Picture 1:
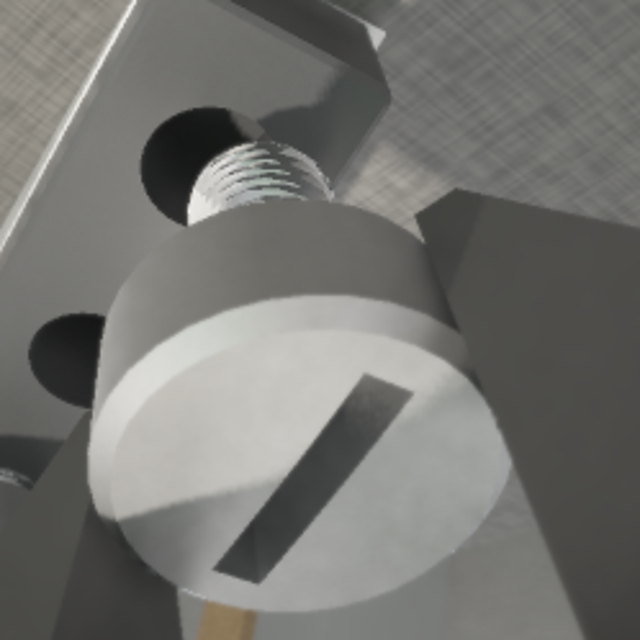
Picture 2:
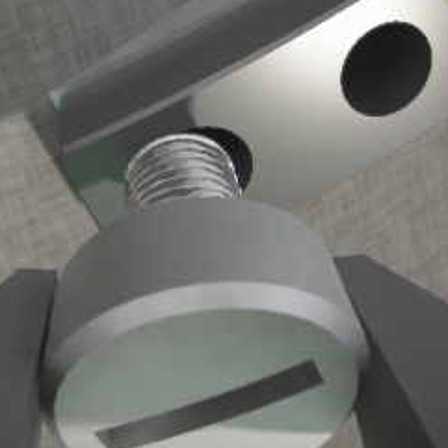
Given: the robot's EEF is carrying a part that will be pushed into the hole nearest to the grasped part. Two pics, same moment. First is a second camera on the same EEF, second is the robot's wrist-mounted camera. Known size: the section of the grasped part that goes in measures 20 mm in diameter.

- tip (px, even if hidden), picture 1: (261, 204)
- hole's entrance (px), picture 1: (210, 171)
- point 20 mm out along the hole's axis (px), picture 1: (205, 242)
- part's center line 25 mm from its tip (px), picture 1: (276, 299)
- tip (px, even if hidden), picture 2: (179, 178)
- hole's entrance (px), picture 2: (201, 172)
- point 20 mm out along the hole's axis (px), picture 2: (221, 226)
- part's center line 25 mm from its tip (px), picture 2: (190, 257)
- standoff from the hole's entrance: 9.2 mm
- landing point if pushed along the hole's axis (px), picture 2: (172, 155)
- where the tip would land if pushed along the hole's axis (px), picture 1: (260, 173)

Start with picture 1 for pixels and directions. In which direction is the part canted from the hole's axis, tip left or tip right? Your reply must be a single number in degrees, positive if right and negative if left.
-3

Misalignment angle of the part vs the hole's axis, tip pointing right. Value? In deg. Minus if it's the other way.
-3

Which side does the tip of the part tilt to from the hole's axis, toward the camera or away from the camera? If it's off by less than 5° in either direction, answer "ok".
ok

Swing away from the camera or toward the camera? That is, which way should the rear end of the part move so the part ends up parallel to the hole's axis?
away

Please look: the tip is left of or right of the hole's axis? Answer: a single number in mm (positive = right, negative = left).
7.2

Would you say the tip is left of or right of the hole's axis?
right

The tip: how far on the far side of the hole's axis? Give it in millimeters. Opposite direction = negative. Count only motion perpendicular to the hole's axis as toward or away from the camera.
0.2
